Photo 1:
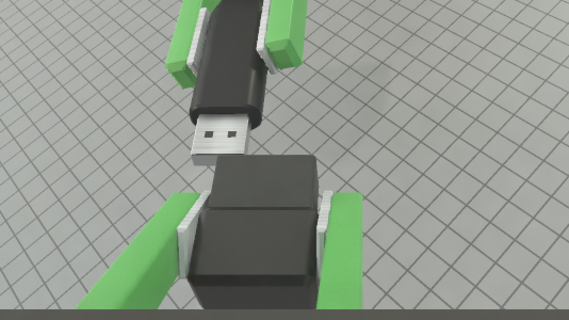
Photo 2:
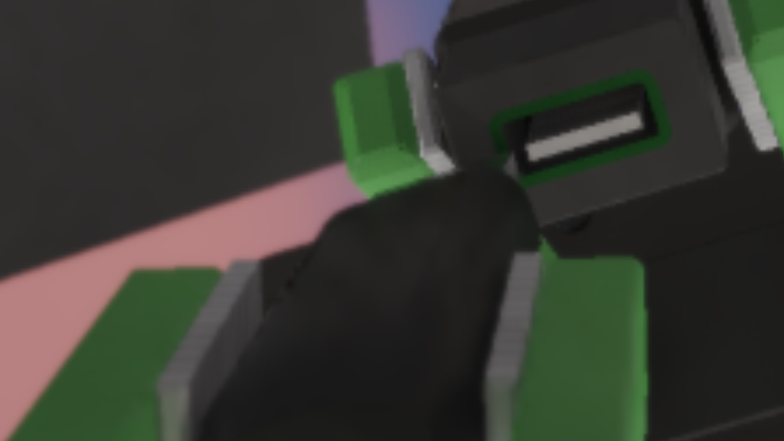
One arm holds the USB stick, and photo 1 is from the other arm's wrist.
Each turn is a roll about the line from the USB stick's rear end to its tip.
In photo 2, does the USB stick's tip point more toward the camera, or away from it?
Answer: away
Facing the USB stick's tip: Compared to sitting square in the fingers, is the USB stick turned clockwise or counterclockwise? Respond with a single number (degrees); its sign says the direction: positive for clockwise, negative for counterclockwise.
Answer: +17
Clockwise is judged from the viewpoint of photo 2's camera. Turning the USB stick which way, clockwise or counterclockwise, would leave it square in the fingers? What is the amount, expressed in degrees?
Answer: 17 degrees clockwise
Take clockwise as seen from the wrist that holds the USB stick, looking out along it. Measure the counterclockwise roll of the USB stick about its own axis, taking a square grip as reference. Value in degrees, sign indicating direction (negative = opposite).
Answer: +17
